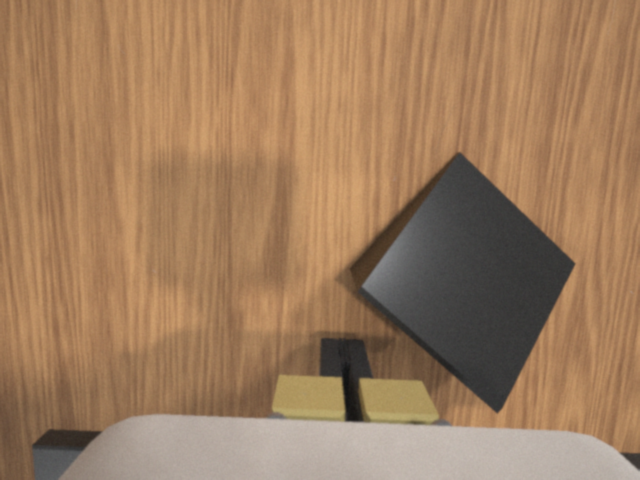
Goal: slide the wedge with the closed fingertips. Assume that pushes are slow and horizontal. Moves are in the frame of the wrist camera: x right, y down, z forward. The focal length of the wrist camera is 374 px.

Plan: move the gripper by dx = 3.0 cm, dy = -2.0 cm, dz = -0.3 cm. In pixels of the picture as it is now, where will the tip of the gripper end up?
(429, 310)

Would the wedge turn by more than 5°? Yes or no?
No
